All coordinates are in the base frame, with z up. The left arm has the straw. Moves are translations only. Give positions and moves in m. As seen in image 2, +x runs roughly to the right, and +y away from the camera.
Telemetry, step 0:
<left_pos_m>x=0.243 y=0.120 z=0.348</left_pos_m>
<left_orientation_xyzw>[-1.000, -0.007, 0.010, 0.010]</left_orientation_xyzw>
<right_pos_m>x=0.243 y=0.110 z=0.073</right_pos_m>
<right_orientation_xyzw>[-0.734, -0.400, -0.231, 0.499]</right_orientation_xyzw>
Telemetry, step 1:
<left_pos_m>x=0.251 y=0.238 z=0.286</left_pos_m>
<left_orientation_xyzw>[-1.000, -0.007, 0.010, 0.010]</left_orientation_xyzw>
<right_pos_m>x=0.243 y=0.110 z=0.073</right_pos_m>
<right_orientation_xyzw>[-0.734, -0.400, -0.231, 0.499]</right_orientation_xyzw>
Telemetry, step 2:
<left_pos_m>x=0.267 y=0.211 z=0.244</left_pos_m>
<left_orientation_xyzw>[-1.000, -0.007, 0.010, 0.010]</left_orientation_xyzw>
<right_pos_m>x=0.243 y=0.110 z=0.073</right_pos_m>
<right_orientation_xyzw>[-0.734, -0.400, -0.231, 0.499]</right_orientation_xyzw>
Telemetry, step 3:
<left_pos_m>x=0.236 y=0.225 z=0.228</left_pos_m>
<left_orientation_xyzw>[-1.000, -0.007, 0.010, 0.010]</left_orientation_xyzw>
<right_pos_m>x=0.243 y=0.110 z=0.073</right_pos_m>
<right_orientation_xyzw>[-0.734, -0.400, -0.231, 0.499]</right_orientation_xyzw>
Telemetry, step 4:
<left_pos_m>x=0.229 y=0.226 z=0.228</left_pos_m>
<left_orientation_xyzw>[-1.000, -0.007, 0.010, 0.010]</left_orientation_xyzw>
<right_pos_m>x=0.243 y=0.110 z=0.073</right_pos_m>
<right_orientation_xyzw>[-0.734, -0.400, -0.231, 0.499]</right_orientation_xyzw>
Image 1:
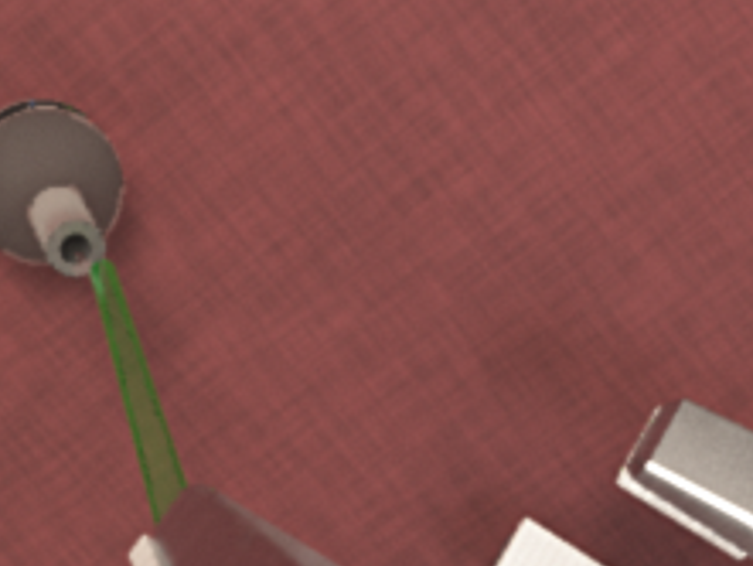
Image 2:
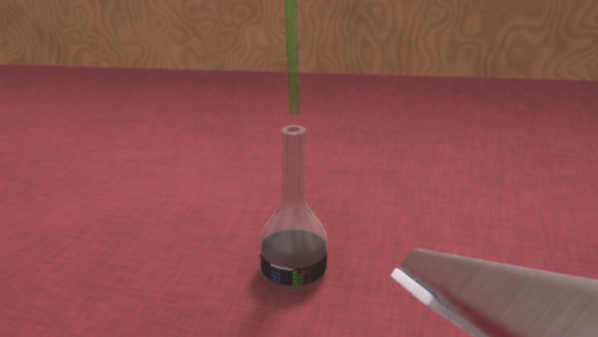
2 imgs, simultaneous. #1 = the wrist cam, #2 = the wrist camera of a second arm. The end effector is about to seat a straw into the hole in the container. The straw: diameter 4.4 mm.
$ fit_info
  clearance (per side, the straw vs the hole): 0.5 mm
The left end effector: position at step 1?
x=0.251 y=0.238 z=0.286
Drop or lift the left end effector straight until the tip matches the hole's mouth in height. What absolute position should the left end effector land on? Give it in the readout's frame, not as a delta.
x=0.229 y=0.226 z=0.220
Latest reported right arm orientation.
[-0.734, -0.400, -0.231, 0.499]
